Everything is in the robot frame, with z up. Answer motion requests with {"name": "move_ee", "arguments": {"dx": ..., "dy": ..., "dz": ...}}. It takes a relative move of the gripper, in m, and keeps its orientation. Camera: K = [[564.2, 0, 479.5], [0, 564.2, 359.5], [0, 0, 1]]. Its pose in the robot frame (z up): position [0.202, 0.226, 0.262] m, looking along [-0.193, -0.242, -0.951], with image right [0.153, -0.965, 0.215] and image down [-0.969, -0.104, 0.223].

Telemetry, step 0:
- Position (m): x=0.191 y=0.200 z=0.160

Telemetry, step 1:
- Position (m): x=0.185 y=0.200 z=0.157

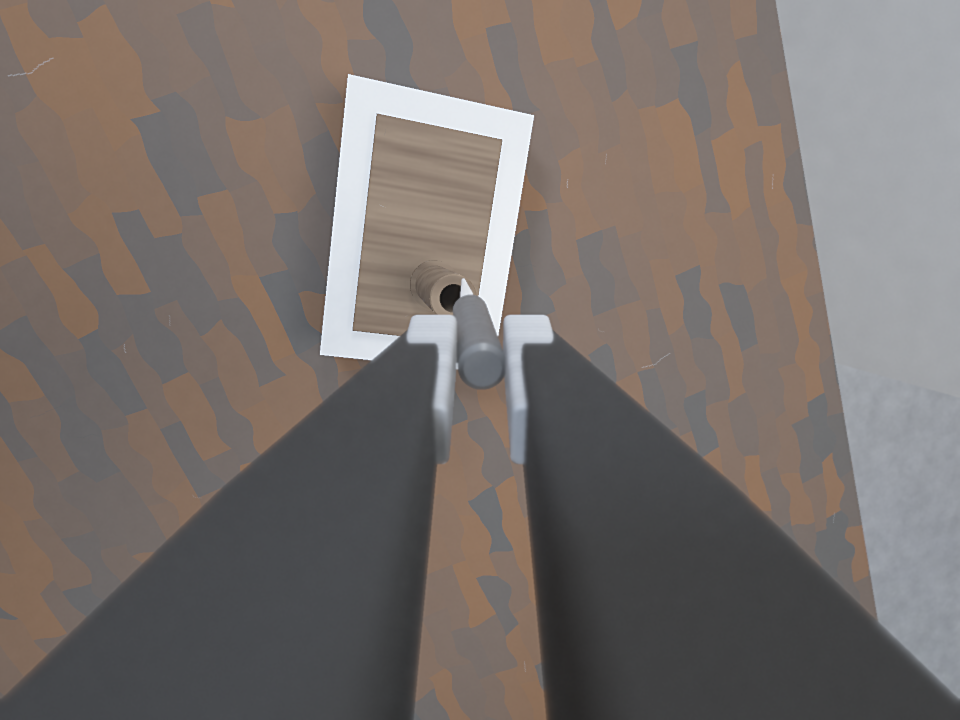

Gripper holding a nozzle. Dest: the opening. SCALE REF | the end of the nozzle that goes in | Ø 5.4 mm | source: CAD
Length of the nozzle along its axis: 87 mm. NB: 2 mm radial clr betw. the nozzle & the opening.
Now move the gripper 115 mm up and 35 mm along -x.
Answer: {"name": "move_ee", "arguments": {"dx": -0.035, "dy": 0.000, "dz": 0.115}}

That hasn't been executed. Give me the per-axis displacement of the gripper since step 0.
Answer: x=-0.006 y=0.000 z=-0.003

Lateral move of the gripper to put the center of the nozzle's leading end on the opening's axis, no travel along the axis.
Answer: {"name": "move_ee", "arguments": {"dx": -0.007, "dy": 0.002, "dz": 0.000}}
